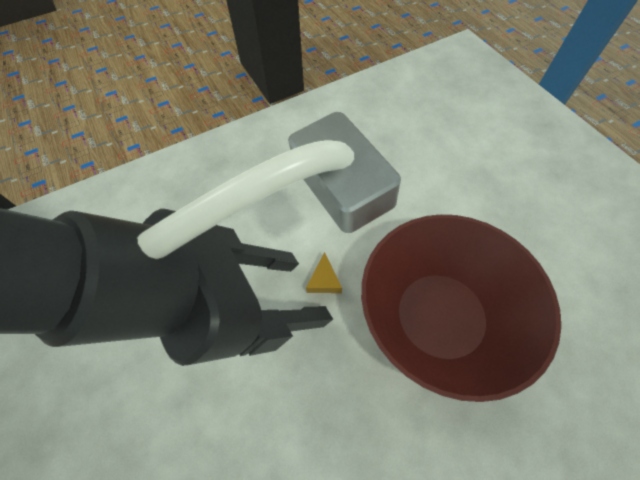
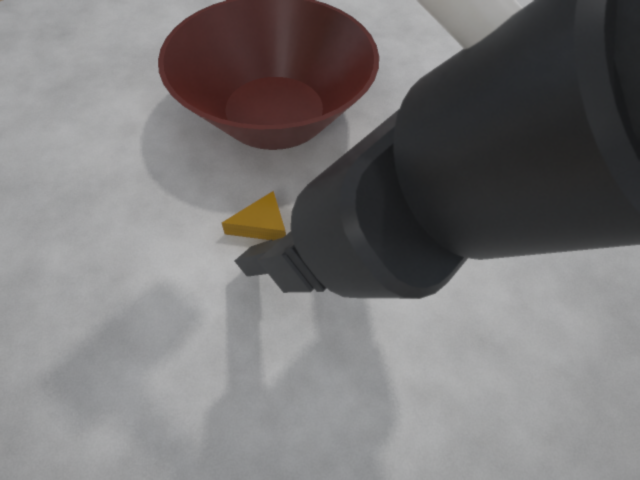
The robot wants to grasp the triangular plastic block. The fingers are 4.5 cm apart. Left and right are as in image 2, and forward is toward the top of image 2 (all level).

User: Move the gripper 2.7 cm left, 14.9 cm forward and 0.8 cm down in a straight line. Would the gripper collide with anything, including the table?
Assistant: Yes
